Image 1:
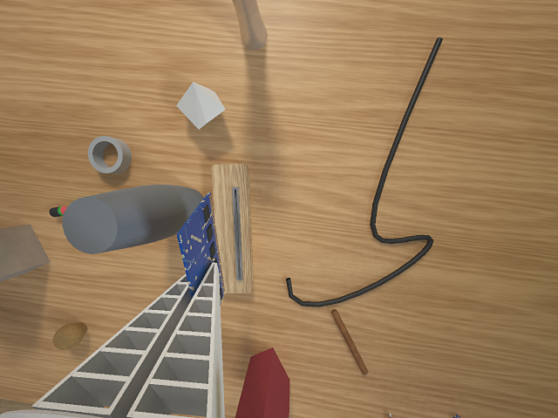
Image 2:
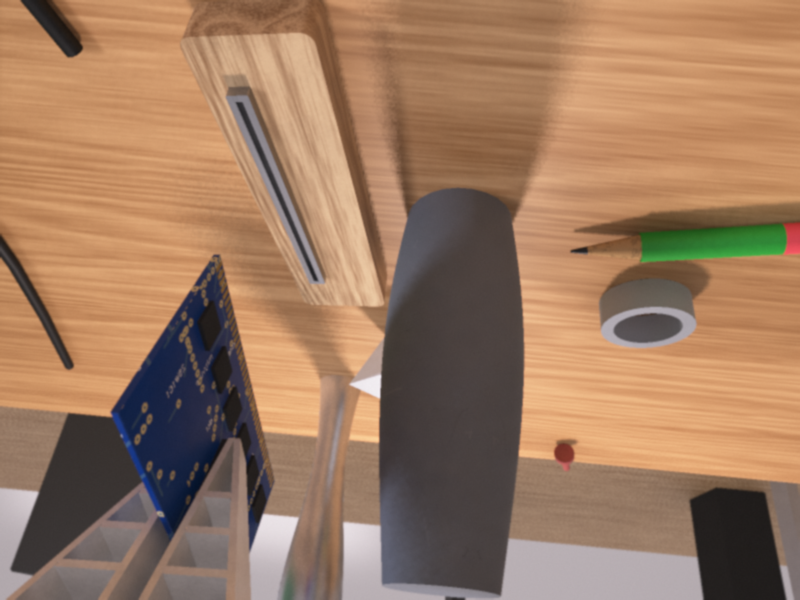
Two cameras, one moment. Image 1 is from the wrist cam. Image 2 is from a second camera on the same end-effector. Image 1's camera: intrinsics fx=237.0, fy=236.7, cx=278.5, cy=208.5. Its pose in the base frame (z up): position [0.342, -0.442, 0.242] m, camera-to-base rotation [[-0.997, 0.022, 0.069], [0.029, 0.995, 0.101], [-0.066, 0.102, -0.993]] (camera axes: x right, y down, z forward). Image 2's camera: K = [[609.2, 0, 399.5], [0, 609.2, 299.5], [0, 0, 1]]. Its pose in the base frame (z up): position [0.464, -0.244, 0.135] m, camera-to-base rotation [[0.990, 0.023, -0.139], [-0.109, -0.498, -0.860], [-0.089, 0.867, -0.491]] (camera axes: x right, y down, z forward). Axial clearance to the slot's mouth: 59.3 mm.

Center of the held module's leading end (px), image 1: (217, 247)

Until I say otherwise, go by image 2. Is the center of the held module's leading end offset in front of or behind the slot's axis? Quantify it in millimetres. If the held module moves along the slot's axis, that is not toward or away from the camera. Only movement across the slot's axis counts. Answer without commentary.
2.9 mm behind

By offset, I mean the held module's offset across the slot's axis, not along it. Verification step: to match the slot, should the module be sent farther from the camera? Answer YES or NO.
NO

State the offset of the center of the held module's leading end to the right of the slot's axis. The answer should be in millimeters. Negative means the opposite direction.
1.2

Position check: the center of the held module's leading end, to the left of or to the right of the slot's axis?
Right
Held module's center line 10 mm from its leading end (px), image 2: (237, 412)
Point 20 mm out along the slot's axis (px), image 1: (232, 239)
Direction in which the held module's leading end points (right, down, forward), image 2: [0.13, -0.62, 0.77]
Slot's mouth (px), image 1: (237, 234)
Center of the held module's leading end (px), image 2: (249, 385)
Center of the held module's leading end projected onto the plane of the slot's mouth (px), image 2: (287, 215)

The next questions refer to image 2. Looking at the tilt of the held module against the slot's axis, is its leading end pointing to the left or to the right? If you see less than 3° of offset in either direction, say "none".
Right

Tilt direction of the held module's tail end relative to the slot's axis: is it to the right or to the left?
Left
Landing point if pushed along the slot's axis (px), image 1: (237, 231)

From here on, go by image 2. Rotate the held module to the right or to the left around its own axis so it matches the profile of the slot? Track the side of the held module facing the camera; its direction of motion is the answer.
Left
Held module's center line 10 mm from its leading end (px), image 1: (213, 256)

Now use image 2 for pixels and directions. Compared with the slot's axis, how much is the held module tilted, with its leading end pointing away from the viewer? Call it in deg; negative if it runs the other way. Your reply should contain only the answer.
20

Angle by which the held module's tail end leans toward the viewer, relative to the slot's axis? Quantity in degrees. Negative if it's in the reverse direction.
20
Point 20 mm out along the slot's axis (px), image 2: (273, 261)
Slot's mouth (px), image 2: (285, 209)

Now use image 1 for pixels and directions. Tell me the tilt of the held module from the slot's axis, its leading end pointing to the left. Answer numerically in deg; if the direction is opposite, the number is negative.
1

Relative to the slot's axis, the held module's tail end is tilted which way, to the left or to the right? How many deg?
1° right
